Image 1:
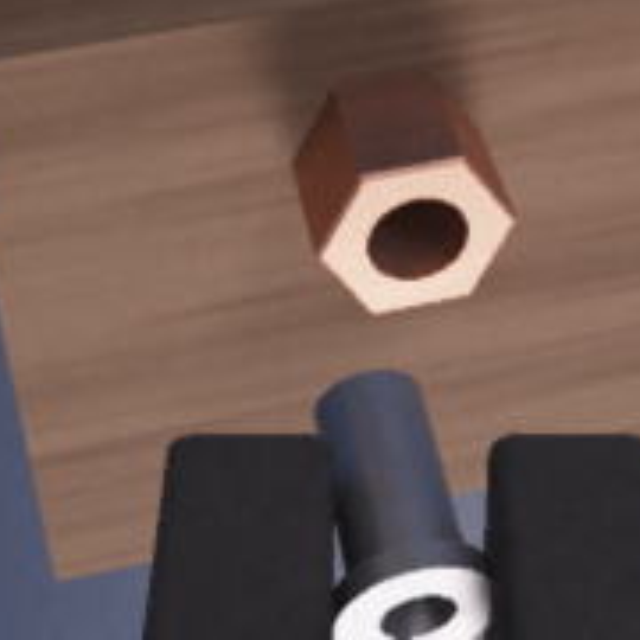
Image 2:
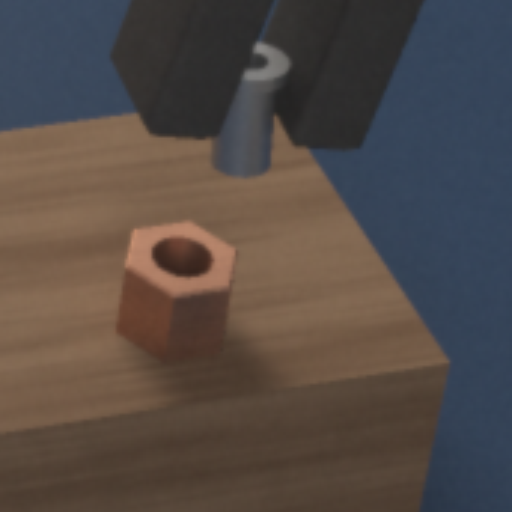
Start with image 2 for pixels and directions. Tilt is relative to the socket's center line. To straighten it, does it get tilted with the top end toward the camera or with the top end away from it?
Top toward
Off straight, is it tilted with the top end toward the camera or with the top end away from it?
Top away
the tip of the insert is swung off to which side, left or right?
right
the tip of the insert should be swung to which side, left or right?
left
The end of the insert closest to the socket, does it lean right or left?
It leans right.
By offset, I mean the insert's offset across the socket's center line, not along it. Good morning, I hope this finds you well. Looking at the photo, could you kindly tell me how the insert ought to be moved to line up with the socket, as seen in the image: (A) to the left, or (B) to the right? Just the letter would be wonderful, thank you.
A
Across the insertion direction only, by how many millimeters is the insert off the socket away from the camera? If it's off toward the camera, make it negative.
+4.8 mm
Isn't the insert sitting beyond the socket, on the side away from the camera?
Yes
